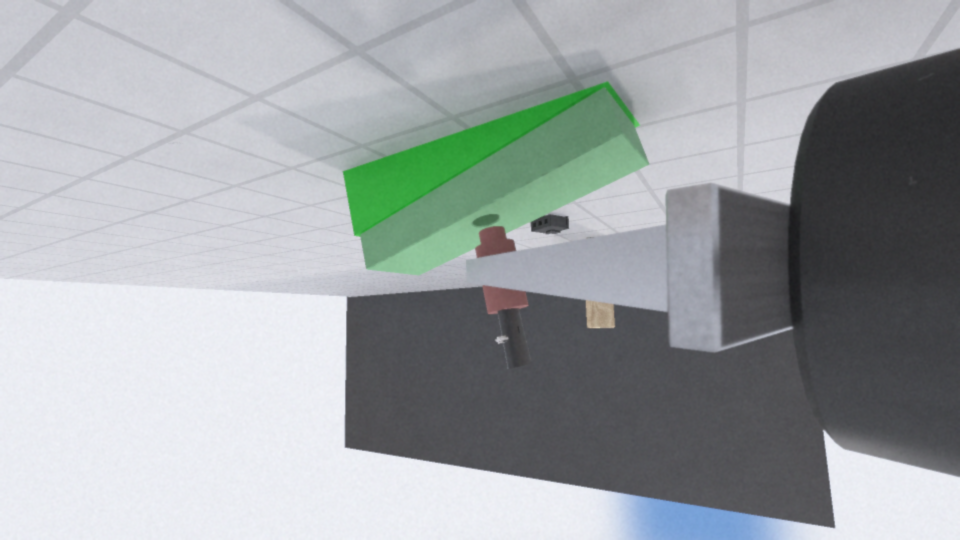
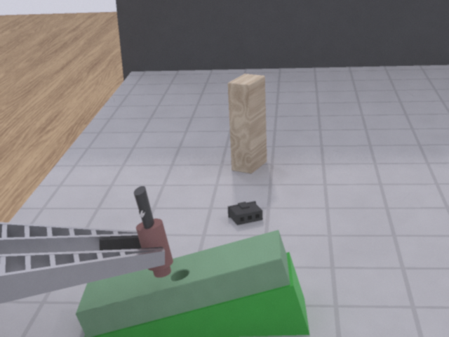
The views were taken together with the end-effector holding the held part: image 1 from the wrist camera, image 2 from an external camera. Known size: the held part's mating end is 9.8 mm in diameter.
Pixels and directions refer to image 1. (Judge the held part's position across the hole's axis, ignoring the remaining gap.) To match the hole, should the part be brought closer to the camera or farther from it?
Farther

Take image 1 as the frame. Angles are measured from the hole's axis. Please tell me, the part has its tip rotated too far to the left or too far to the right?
Too far to the right.

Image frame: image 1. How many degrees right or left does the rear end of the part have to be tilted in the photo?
3° right.

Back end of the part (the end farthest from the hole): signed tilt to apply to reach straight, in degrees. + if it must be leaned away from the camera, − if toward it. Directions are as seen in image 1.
-5°
